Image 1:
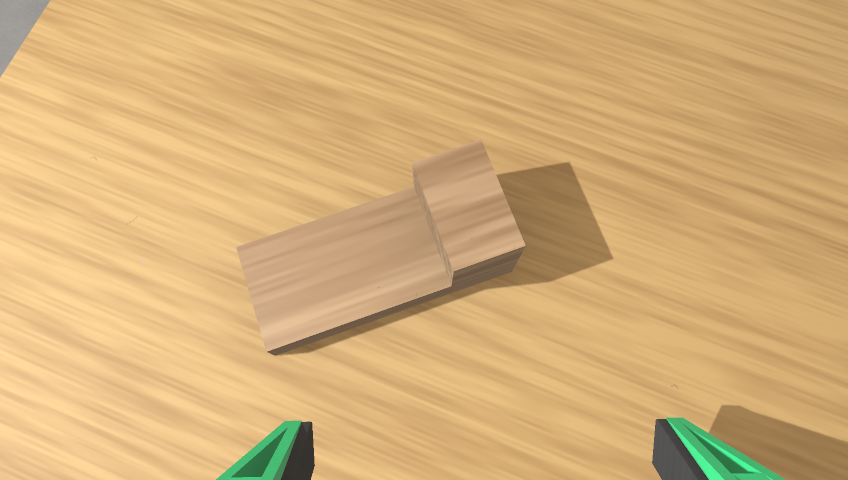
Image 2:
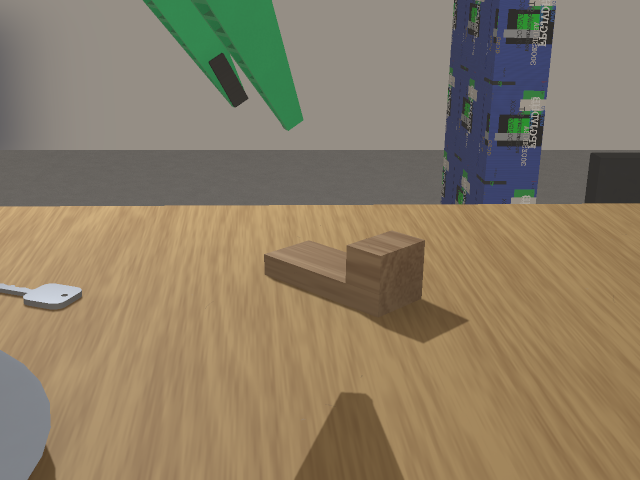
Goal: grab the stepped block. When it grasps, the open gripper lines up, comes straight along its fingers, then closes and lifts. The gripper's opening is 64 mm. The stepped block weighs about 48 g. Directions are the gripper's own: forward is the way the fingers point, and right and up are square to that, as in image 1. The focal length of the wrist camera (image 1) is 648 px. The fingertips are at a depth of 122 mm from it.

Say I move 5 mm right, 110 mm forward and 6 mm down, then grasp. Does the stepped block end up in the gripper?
No

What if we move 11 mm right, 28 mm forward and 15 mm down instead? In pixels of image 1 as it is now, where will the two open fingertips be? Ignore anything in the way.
(384, 435) and (654, 433)

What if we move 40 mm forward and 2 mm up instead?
(340, 348) and (598, 345)

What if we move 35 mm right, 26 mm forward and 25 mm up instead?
(490, 276) and (784, 273)

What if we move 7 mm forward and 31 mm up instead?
(311, 276) and (652, 272)
